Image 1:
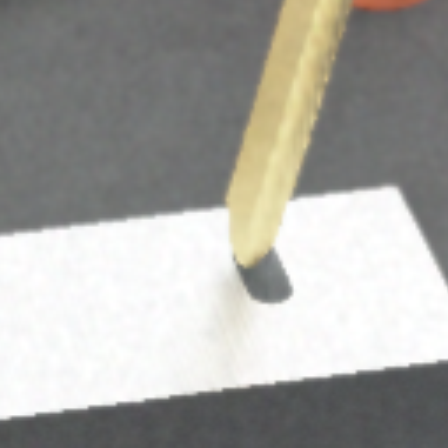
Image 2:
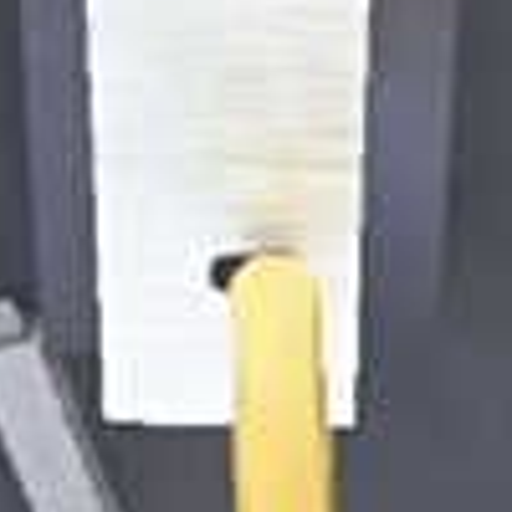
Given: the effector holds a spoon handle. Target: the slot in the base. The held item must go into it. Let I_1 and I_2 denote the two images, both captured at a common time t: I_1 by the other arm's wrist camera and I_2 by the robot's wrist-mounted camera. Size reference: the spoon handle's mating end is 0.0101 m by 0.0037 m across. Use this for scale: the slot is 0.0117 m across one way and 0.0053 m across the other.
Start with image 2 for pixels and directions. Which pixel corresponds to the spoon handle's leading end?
[275, 264]
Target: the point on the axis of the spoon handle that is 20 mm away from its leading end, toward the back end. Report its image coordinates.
[279, 370]
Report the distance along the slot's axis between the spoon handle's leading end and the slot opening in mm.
1.5 mm
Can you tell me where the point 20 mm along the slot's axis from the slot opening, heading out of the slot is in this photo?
[254, 352]
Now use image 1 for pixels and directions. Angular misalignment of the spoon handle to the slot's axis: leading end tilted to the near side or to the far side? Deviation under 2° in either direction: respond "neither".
Near side
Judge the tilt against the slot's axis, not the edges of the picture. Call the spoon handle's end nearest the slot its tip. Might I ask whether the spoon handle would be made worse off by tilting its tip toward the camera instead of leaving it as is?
Yes
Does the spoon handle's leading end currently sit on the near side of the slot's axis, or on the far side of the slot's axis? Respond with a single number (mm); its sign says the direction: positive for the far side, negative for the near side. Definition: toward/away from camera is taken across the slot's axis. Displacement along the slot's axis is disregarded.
1.2
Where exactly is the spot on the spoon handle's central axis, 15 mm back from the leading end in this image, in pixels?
[279, 128]
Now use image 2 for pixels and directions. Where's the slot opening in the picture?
[257, 274]
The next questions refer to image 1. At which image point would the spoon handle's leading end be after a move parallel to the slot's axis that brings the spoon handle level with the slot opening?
[240, 261]
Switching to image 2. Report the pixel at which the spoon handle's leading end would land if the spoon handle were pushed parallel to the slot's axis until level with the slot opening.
[275, 258]
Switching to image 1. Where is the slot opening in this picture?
[262, 270]
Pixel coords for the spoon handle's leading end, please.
[241, 250]
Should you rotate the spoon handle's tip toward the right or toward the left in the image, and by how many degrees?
Toward the right, 8.5°
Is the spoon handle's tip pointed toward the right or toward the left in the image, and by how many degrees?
Toward the left, 8.5°
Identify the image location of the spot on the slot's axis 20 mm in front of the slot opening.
[284, 112]
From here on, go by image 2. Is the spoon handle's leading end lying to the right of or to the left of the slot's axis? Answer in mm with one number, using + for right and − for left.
2.0
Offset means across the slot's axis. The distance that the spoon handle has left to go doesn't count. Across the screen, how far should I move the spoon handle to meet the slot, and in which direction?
2.0 mm to the left
